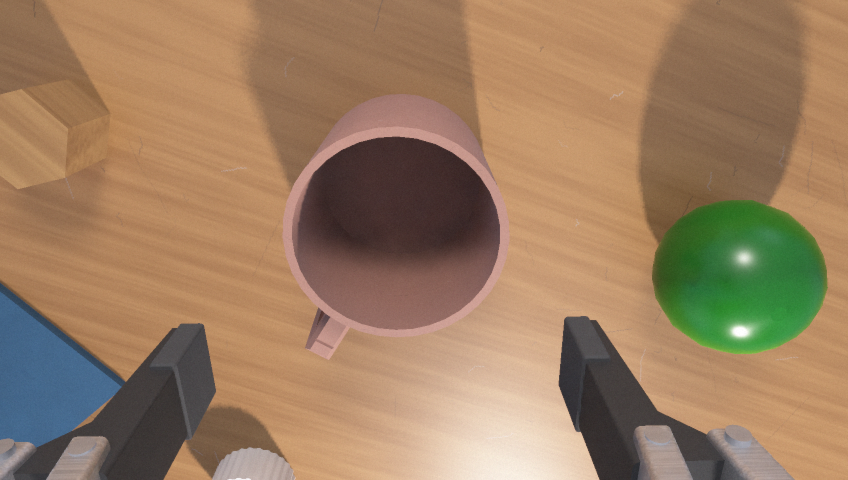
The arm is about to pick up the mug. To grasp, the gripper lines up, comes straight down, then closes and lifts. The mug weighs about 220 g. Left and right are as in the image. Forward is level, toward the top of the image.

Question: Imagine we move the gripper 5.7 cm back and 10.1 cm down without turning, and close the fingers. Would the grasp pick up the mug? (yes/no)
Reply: yes

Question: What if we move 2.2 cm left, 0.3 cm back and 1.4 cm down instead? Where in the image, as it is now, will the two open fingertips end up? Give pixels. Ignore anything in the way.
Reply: (153, 340) and (473, 334)

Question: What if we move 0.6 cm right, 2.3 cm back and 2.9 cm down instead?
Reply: (270, 367) and (553, 362)

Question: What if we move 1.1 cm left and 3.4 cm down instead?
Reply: (210, 298) and (501, 293)

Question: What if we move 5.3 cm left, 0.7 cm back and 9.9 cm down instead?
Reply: (167, 242) and (384, 238)
